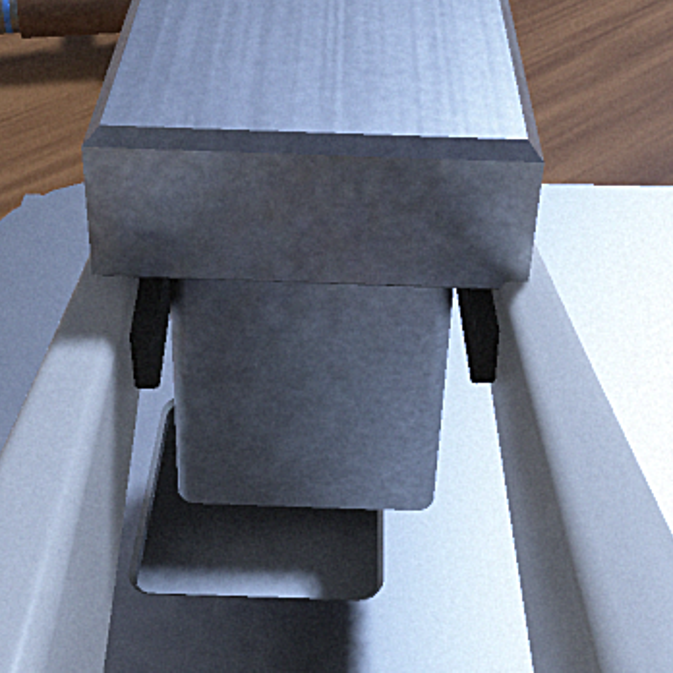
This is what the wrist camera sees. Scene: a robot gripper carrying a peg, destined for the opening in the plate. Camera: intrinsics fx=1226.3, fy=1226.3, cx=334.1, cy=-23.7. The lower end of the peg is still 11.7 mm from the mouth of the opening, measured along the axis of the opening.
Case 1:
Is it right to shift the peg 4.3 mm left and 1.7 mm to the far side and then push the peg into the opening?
Yes. It's already straight, so go ahead.

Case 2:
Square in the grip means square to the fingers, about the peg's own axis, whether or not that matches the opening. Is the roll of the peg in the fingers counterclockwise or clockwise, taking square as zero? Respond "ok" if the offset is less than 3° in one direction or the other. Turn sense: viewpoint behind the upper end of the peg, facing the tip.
ok

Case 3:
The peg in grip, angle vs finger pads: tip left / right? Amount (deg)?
left, 2°
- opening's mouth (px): [264, 489]
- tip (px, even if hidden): [310, 410]
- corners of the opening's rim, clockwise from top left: [168, 398], [378, 404], [378, 596], [130, 588]
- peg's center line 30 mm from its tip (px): [317, 123]
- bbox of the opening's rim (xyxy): [130, 398, 378, 596]
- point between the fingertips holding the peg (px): [313, 188]
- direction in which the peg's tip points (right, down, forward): [-0.03, 0.88, 0.47]
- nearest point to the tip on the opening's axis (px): [261, 397]
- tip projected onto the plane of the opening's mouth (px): [311, 502]
